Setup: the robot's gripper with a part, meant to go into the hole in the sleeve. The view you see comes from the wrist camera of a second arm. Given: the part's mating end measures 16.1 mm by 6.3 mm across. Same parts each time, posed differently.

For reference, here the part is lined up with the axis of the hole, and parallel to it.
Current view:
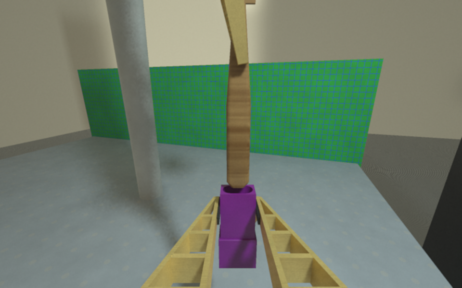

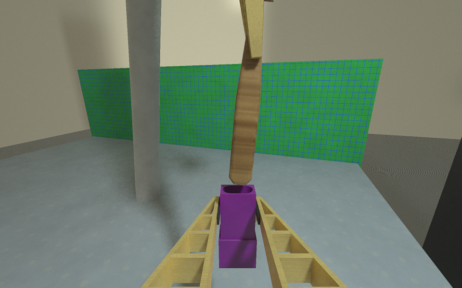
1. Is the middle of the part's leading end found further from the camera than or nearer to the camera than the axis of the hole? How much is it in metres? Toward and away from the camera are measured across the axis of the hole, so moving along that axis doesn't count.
Nearer, 0.003 m
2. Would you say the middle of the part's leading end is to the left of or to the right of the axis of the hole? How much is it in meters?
Right, 0.001 m
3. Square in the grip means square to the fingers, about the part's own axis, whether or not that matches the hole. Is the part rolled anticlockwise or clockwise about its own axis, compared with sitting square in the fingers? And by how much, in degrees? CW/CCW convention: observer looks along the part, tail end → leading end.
0°
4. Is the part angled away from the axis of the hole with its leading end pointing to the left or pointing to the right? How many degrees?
Left, 5°
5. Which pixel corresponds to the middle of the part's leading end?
(239, 183)

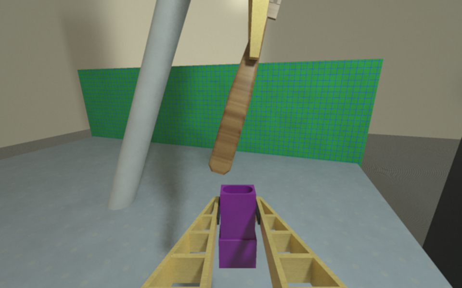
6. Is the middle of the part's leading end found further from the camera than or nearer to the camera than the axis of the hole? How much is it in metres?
0.000 m
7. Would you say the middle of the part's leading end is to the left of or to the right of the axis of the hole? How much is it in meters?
Left, 0.014 m
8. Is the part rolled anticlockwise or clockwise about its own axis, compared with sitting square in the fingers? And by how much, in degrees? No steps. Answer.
0°
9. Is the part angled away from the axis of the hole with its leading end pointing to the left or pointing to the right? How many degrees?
Left, 16°
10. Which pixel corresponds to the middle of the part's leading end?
(217, 172)

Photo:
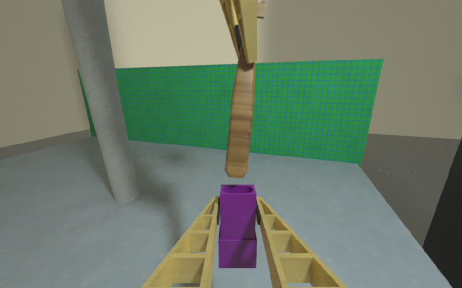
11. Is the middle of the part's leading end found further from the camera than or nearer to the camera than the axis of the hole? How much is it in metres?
0.000 m
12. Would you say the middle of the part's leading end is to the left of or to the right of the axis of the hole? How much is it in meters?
Left, 0.002 m
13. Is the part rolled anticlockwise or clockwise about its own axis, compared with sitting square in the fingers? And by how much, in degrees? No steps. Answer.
Clockwise, 17°
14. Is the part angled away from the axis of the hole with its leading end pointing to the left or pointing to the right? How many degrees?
Left, 5°
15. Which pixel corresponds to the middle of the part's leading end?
(235, 177)

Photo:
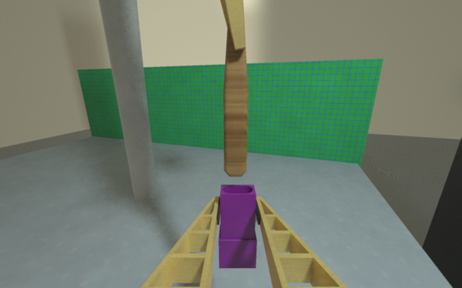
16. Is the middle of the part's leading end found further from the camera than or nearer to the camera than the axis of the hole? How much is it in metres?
0.000 m
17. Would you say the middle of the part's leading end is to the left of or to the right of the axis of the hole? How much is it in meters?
Left, 0.002 m
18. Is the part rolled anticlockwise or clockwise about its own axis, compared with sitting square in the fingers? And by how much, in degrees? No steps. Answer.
Clockwise, 2°
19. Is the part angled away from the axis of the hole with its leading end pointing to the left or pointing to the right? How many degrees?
0°
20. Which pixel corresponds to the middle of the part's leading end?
(235, 175)
